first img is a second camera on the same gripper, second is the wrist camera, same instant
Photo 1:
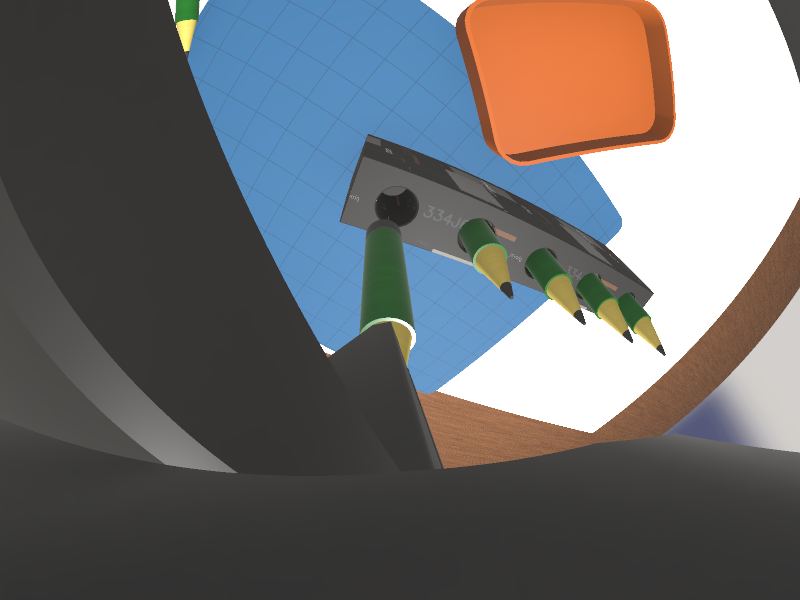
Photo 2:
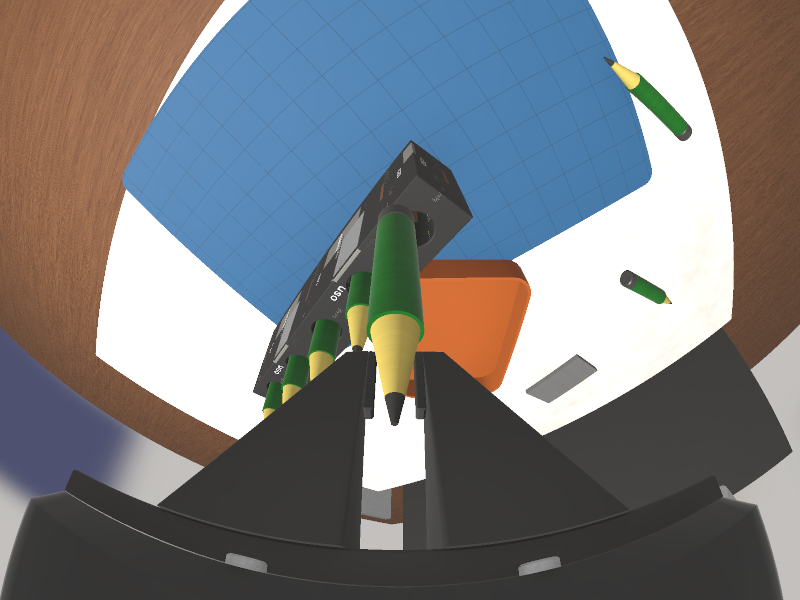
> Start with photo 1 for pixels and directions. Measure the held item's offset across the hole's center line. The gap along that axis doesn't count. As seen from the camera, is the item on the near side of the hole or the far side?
far

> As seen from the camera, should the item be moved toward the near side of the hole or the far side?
near

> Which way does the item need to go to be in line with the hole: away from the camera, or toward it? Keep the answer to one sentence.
It needs to go toward the camera.

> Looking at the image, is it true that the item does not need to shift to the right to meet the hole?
No

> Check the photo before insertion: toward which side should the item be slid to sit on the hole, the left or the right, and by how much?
The right, 6.7 mm
